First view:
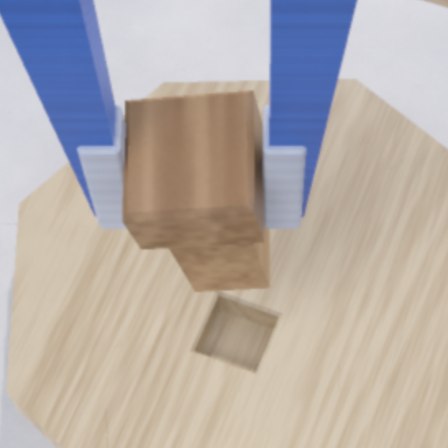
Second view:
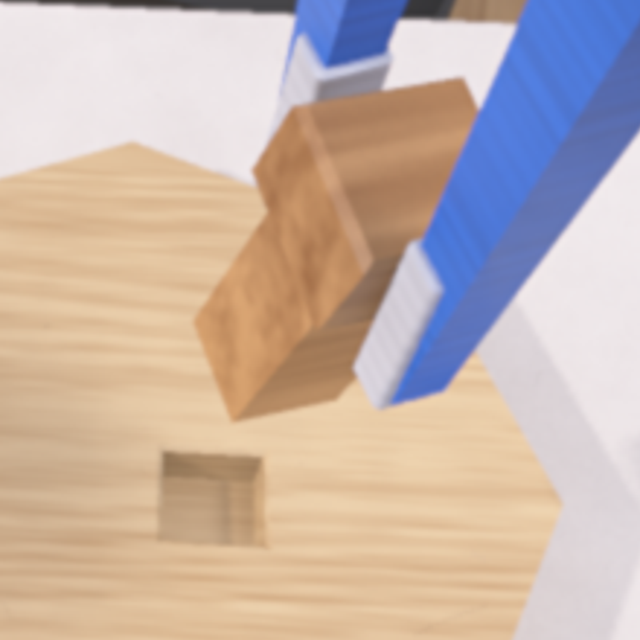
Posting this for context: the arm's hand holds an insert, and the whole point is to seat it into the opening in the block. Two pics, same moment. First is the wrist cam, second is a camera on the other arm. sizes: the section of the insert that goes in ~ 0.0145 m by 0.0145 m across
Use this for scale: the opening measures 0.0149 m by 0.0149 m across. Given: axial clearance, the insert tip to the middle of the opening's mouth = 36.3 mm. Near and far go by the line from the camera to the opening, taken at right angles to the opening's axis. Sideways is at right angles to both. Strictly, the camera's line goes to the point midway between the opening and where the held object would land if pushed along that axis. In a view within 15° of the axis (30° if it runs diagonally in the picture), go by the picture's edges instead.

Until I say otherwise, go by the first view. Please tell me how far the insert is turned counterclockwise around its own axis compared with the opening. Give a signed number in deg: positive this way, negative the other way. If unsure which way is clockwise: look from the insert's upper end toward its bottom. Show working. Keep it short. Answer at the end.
Across its bottom, its midline runs from [198, 257] to [267, 253]
Matched to the opening, that would run from [200, 245] to [265, 265]
So it's rolled about 21° counterclockwise
=> 21

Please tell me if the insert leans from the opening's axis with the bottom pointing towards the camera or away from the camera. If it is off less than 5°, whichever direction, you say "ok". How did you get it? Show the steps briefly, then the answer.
Bottom at [232, 255]
30 mm back along its center line: [203, 190]
If it were straight, that would be at [228, 168]
The difference has a component of 19.5 px towards the camera
At about 5.19 px/mm, that's 19.5 / 5.19 = 3.8 mm
Its upper end leans asin(3.8 / 30) = 7° that way, so its bottom points away from the camera
=> away

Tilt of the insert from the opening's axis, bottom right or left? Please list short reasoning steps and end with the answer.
Bottom at [232, 255]
30 mm back along its center line: [203, 190]
If it were straight, that would be at [228, 168]
The difference has a component of 25.3 px left
At about 6.04 px/mm, that's 25.3 / 6.04 = 4.2 mm
Its upper end leans asin(4.2 / 30) = 8° that way, so its bottom points right
=> right
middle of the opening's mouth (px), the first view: [236, 332]
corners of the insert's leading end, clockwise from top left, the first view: [198, 224], [267, 220], [268, 286], [197, 290]
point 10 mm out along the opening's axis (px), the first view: [235, 313]
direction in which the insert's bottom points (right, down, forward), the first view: [0.13, 0.23, 0.97]
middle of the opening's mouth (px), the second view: [214, 495]
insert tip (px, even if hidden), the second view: [262, 362]
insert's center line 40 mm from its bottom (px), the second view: [402, 188]
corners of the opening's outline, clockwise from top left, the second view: [163, 448], [264, 454], [267, 544], [162, 538]
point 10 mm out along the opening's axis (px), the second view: [226, 462]
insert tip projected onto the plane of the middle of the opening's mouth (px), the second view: [214, 495]
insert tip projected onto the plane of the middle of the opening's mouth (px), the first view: [236, 332]

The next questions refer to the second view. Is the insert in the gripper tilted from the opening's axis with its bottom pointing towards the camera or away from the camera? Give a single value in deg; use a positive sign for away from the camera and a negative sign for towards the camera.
1

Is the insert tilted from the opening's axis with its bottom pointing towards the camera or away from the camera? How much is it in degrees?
away, 1°
